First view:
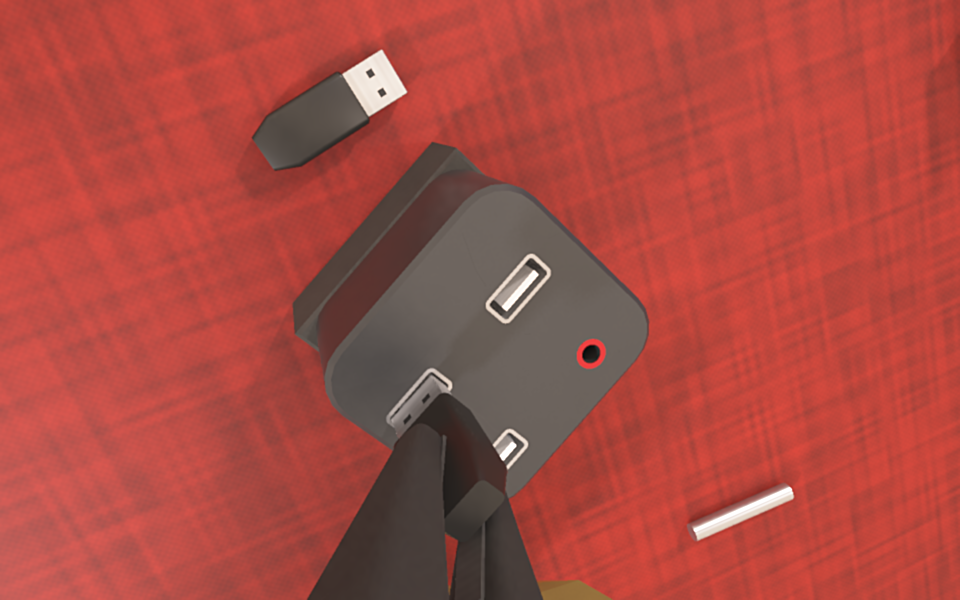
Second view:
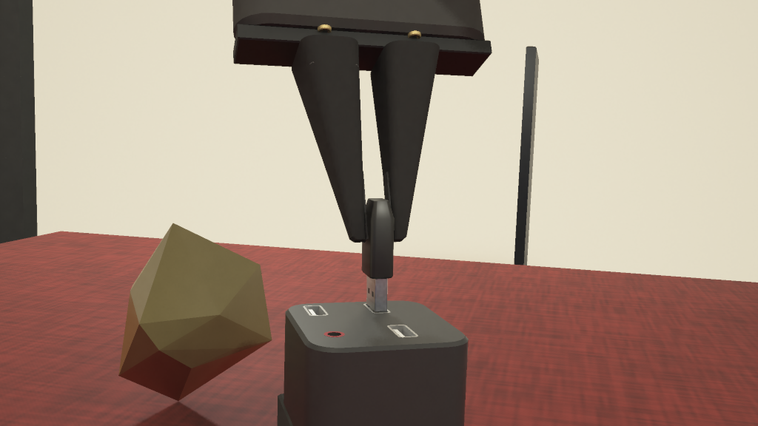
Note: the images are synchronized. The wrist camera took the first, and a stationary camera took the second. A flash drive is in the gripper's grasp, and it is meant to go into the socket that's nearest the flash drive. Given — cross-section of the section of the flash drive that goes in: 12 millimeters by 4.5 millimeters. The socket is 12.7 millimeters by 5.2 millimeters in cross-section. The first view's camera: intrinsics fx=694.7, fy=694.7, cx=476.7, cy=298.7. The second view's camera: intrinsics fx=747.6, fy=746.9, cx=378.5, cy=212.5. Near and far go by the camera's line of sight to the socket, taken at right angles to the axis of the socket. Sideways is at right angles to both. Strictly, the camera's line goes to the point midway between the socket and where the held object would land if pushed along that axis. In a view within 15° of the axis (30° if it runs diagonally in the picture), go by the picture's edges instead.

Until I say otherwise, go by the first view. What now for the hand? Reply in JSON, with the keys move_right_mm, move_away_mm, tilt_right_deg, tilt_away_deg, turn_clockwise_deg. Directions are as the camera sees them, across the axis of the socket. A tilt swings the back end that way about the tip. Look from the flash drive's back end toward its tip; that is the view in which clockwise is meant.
{"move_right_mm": 0.1, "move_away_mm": -0.1, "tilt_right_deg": 0, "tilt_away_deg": -1, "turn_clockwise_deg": -1}
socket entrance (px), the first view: [419, 402]
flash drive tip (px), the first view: [419, 403]
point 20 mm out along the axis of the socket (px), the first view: [441, 448]
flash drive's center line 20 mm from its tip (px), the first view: [442, 450]
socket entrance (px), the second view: [376, 308]
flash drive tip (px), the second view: [376, 307]
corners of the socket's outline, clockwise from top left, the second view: [365, 304], [378, 303], [388, 312], [374, 312]
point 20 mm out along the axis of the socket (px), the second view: [378, 253]
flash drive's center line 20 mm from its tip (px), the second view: [377, 252]
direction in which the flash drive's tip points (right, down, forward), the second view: [-0.02, 0.99, 0.12]
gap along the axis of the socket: 0.0002 m
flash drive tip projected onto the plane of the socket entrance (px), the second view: [376, 308]
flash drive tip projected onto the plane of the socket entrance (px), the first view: [419, 402]
